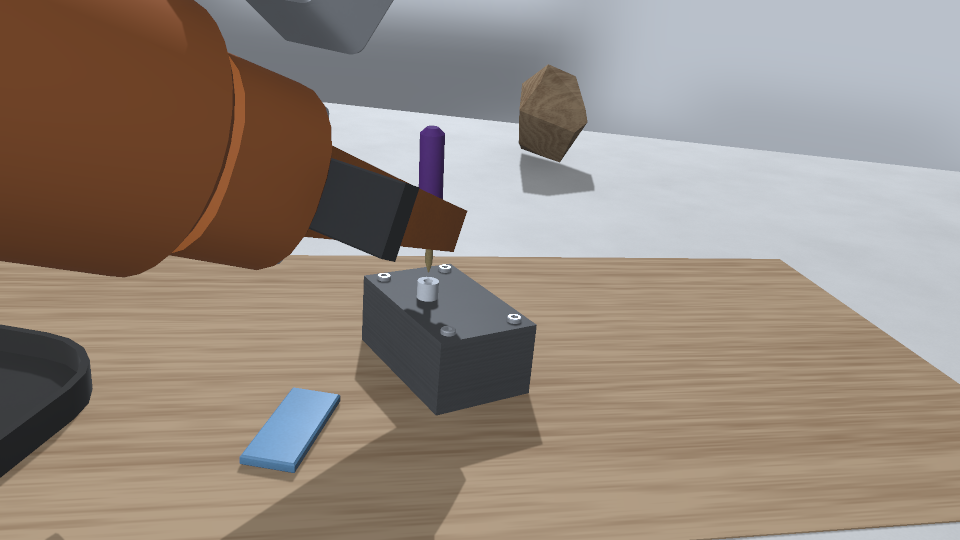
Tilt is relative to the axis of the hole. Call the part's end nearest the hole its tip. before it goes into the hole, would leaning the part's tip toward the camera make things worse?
no
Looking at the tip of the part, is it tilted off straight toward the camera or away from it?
Away
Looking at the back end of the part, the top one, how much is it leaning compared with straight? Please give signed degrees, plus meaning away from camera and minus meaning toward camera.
-3.1°
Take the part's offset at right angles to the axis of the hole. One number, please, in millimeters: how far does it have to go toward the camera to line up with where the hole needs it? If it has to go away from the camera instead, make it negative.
+4.2 mm
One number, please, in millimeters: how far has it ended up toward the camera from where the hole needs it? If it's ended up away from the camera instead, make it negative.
-4.2 mm
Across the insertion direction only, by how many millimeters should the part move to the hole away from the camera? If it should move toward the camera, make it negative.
-4.2 mm
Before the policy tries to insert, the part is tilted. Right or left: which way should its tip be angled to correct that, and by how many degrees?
Left, 1.8 degrees
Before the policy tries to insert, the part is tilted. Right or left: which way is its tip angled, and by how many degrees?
Right, 1.8 degrees
